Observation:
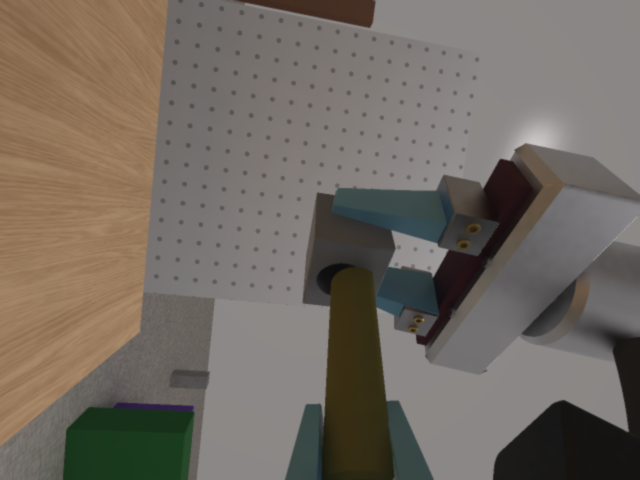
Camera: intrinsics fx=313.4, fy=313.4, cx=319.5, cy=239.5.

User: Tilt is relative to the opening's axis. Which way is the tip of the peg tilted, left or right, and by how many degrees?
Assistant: Right, 2 degrees

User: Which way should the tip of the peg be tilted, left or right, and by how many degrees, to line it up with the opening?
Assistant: Left, 2 degrees

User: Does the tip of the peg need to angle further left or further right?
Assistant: Further left

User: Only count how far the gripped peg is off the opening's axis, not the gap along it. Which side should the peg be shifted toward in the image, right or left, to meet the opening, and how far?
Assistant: Left, 6 mm

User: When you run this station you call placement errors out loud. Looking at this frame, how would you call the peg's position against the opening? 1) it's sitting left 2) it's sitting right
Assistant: 2

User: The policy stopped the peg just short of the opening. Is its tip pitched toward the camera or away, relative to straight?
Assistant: Its tip is pitched away from the camera.

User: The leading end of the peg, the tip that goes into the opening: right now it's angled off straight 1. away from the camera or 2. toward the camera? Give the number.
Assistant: 1

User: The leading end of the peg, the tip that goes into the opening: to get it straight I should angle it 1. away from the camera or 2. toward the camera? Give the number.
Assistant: 2

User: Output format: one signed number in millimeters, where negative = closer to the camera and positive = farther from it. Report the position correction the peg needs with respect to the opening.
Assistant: -1

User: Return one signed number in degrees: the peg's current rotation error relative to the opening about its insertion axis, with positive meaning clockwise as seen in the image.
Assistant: -5
